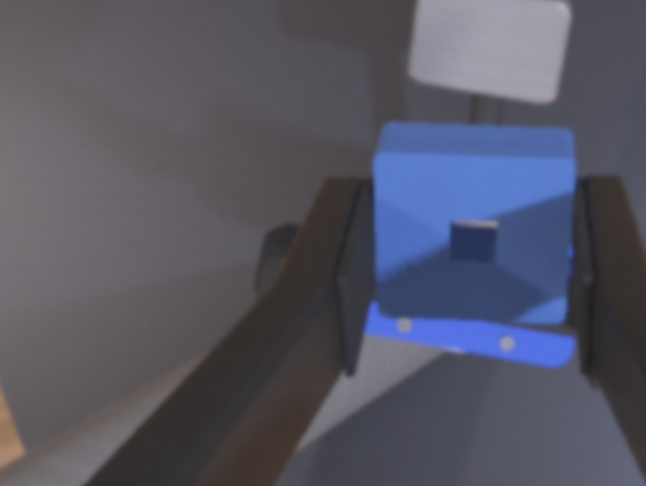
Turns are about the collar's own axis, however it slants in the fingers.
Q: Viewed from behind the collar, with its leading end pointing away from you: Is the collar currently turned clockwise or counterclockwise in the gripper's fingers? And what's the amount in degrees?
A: Clockwise, 3 deg
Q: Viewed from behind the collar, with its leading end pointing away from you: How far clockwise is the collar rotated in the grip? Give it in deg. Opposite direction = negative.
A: 3
